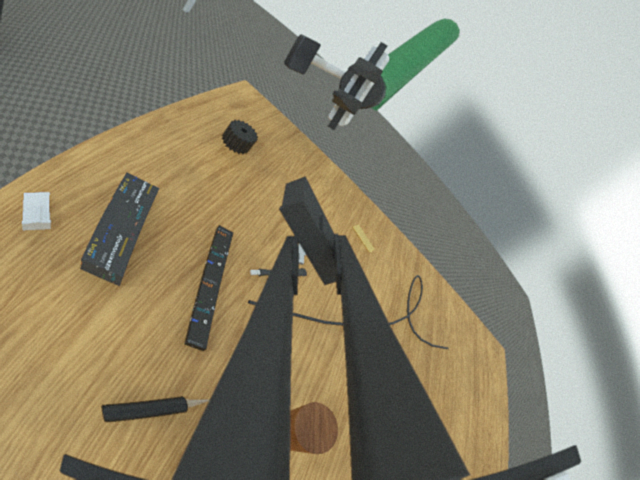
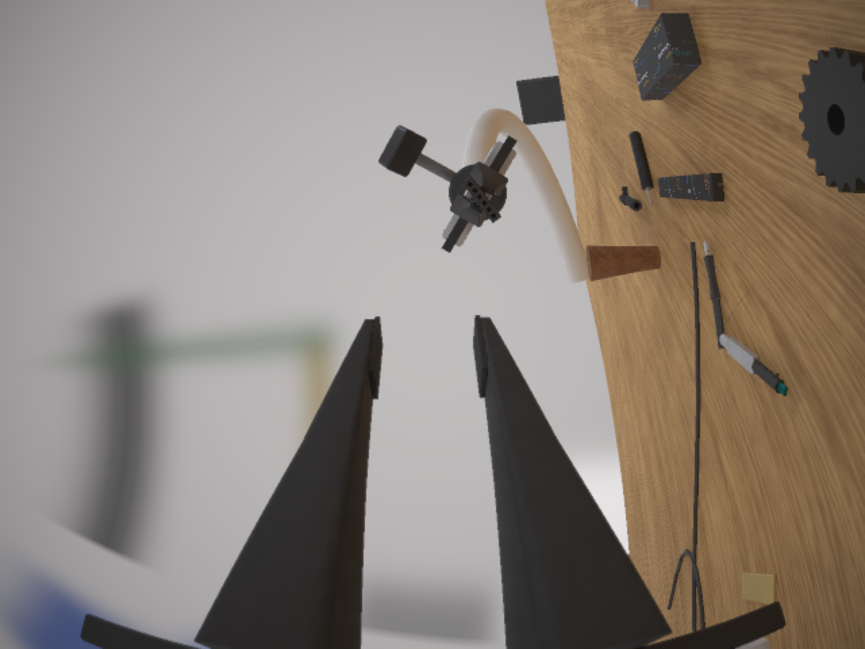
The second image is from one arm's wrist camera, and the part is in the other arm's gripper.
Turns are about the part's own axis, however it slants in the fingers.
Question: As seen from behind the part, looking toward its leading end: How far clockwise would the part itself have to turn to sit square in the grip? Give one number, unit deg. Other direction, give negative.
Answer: 23
